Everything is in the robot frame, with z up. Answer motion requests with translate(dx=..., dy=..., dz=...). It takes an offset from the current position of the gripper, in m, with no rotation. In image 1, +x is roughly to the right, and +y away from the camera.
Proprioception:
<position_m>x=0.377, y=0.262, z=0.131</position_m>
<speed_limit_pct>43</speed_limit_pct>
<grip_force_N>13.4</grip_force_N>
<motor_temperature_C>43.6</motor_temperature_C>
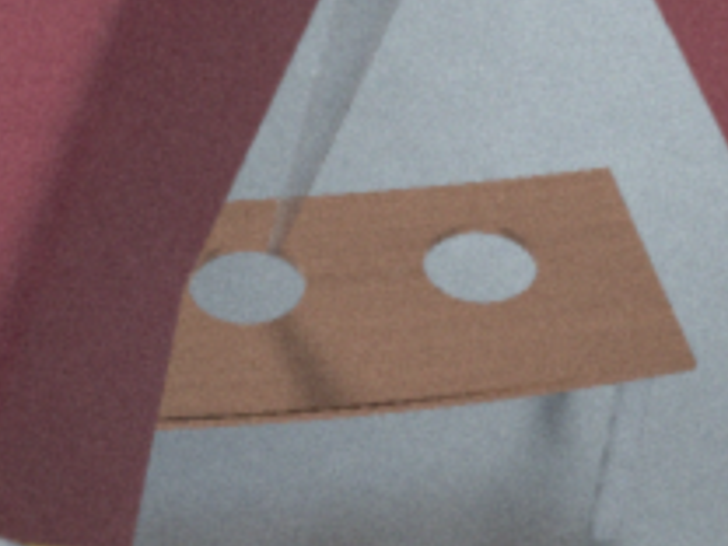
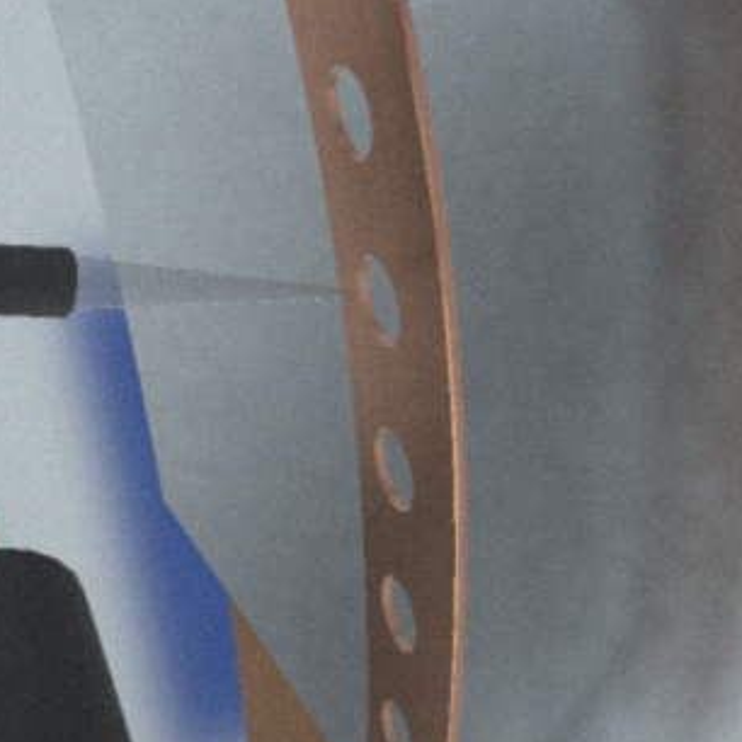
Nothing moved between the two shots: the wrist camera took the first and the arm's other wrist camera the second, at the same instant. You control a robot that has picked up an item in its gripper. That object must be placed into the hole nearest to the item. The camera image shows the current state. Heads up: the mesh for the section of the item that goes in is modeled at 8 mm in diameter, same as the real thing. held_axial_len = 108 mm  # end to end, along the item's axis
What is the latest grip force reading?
13.4 N
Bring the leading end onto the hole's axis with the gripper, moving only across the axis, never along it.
translate(dx=-0.003, dy=0.000, dz=0.000)
